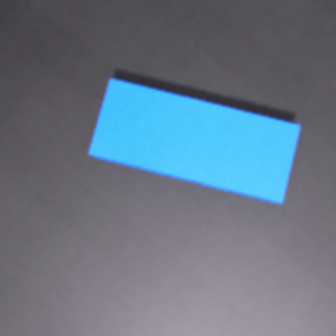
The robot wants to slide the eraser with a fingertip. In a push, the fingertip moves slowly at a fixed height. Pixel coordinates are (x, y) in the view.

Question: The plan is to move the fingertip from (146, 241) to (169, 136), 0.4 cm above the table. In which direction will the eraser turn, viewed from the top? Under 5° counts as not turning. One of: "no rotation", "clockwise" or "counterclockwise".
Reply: clockwise
